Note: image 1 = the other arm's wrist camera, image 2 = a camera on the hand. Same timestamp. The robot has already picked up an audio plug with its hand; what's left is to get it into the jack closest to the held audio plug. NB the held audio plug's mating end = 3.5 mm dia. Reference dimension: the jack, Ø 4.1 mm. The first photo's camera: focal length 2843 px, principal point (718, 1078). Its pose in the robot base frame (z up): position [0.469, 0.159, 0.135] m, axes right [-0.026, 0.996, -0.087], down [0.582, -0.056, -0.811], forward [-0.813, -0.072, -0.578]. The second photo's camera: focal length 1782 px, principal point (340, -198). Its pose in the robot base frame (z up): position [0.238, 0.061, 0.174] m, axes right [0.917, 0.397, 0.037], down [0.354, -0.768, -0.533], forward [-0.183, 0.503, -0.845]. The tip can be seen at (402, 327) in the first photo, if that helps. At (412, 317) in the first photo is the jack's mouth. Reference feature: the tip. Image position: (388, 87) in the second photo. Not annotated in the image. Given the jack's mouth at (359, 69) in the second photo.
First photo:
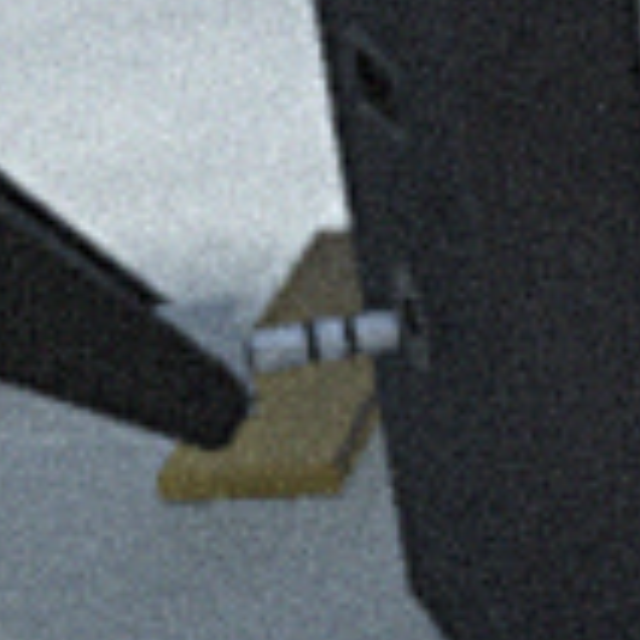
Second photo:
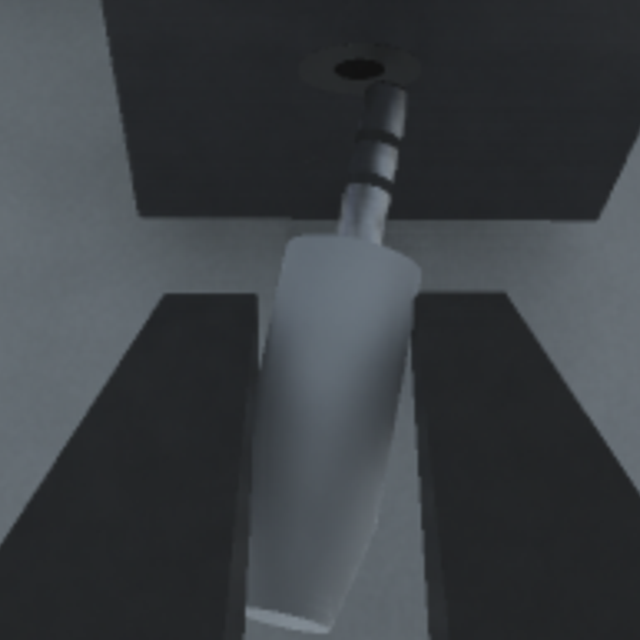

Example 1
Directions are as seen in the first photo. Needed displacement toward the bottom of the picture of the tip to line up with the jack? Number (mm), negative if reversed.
-0.7
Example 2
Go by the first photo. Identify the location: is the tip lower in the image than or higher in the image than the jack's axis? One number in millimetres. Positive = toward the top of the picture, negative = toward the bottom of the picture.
-0.7
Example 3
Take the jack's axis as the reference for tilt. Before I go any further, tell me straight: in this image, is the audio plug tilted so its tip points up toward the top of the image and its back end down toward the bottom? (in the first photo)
No
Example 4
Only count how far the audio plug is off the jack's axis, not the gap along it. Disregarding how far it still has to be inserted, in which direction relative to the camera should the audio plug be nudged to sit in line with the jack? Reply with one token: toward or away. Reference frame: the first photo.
away
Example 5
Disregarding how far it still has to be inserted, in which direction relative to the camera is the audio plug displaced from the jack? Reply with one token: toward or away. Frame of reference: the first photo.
toward
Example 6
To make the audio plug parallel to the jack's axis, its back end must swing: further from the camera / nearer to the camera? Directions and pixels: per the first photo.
Nearer
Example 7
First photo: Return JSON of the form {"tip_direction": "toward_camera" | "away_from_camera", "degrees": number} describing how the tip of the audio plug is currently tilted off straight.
{"tip_direction": "toward_camera", "degrees": 11}
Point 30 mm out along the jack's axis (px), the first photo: (87, 392)
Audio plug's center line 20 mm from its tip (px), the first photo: (180, 364)
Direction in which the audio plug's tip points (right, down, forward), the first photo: [0.98, -0.18, 0.09]
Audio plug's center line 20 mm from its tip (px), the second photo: (337, 340)
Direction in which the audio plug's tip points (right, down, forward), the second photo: [0.20, -0.83, 0.52]
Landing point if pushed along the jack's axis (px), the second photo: (388, 68)
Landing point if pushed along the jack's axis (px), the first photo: (419, 323)
